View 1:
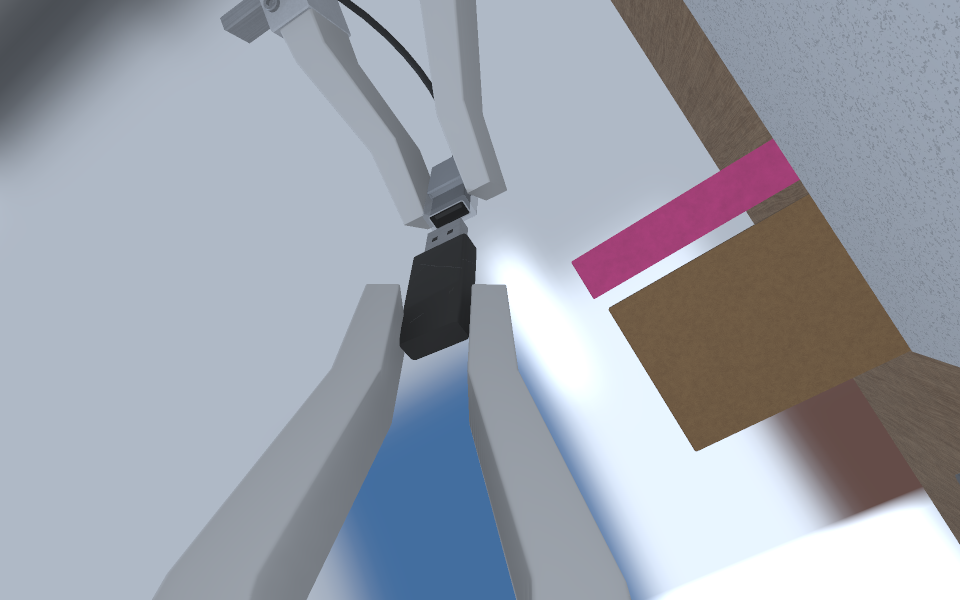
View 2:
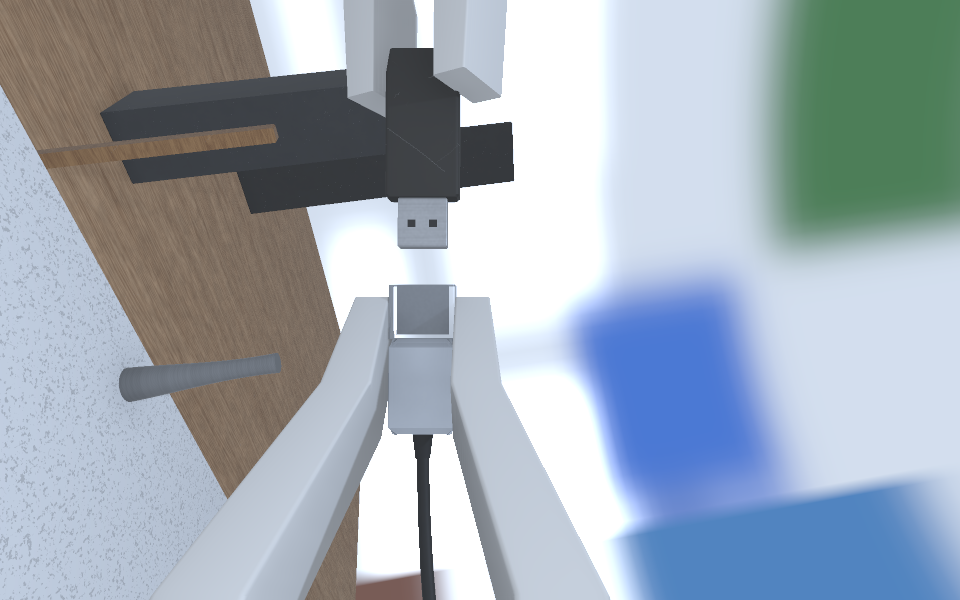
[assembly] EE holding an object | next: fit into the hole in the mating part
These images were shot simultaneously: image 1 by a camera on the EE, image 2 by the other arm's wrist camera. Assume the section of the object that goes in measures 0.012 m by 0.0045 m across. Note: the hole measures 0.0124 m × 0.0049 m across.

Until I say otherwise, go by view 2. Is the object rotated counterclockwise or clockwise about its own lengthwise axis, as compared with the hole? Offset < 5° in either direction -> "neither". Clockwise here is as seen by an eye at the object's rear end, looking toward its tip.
neither
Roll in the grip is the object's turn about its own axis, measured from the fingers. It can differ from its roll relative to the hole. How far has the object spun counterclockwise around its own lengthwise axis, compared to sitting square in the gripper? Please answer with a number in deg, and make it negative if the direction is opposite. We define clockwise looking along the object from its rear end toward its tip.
29
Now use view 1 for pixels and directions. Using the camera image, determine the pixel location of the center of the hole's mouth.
(449, 215)
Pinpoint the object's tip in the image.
(447, 230)
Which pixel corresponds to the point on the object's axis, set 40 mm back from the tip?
(436, 317)
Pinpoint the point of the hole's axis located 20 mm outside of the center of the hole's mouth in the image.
(444, 250)
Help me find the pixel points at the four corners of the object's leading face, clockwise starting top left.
(427, 233), (460, 216), (468, 228), (435, 244)
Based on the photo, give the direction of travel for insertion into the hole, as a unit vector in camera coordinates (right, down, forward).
[0.02, -0.64, 0.77]
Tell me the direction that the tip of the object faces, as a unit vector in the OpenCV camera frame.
[0.02, -0.64, 0.77]
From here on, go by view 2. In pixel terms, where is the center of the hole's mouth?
(423, 285)
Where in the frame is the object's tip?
(423, 247)
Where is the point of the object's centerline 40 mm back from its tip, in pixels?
(423, 87)
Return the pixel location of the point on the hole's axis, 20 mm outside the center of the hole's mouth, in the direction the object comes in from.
(423, 204)
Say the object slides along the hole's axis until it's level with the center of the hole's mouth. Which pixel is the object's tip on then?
(423, 285)
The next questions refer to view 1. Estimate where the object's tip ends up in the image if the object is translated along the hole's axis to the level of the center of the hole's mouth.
(449, 215)
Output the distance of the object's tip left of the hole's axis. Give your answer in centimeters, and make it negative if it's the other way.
-0.01
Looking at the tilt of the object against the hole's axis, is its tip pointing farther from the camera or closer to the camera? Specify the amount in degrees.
0°
